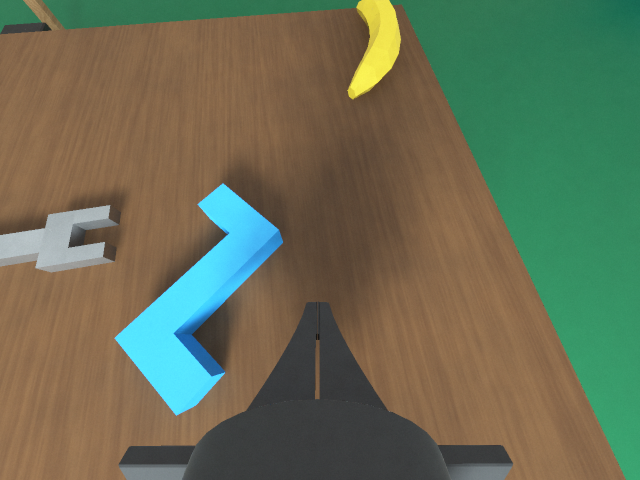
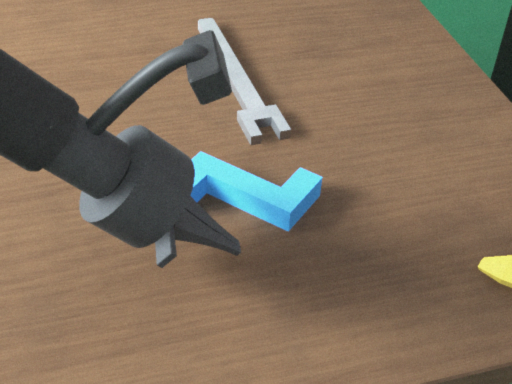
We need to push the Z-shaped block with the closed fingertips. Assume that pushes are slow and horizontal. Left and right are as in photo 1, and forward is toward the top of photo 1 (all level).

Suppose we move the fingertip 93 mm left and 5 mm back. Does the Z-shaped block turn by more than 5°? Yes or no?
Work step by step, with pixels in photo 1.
The push goes from (317, 304) to (175, 312).
In photo 1, it goes mostly left.
The center of mass is at (210, 283).
The push's line passes below the center of mass.
Pushing left, below the center of mass, turns it clockwise.
Answer: Yes
